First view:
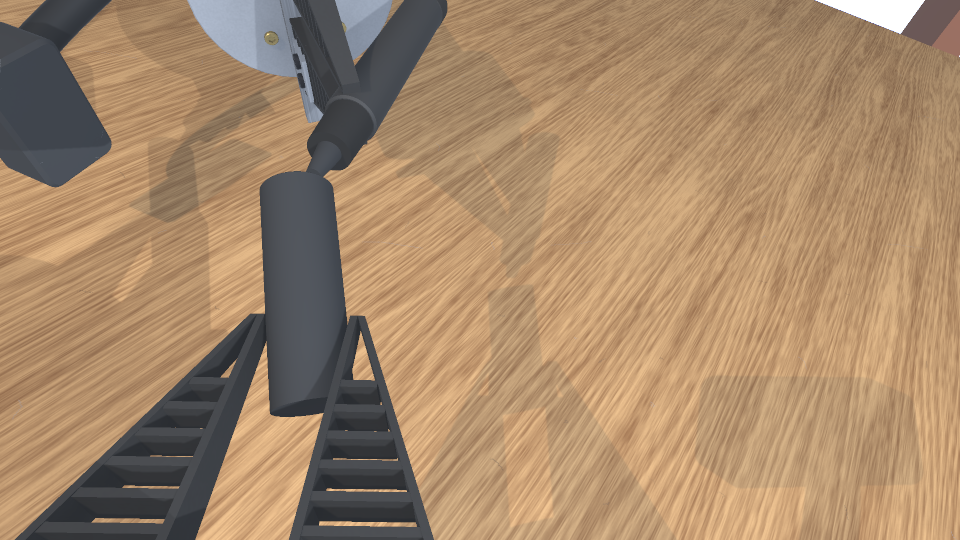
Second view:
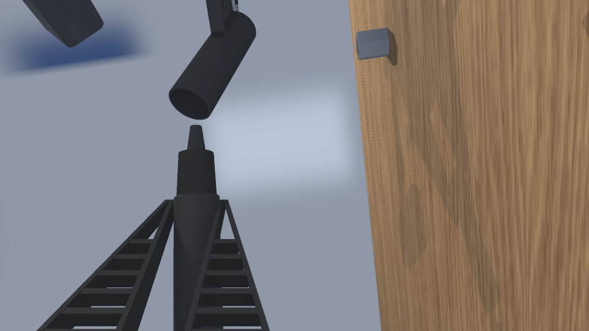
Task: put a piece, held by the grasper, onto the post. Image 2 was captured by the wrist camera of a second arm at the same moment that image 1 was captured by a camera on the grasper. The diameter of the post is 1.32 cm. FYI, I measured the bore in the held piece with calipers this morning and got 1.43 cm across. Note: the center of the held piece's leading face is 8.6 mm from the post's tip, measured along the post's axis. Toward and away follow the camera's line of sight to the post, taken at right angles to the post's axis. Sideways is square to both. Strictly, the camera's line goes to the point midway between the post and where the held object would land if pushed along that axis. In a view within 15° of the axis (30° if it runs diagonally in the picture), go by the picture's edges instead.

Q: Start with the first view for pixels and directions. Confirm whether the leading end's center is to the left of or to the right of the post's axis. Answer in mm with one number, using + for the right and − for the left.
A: -1
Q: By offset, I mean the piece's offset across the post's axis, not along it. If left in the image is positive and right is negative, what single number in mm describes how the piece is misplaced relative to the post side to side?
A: +1 mm
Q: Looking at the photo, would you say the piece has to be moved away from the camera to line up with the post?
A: Yes
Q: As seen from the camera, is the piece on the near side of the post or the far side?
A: near
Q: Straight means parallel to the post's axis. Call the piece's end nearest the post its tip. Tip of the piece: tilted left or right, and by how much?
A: Left by 30.2°
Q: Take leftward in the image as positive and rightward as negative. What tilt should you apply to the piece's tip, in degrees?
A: -30.2°
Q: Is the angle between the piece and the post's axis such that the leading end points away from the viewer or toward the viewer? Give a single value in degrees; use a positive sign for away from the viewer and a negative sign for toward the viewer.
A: -4.0
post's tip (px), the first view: (313, 175)
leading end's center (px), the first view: (297, 190)
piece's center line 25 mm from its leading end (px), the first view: (304, 289)
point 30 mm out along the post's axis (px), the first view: (255, 261)
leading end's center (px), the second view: (189, 104)
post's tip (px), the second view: (195, 126)
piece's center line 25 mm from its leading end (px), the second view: (216, 62)
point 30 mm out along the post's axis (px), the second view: (194, 51)
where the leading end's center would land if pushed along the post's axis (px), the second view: (189, 126)
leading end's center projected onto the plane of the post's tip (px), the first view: (312, 168)
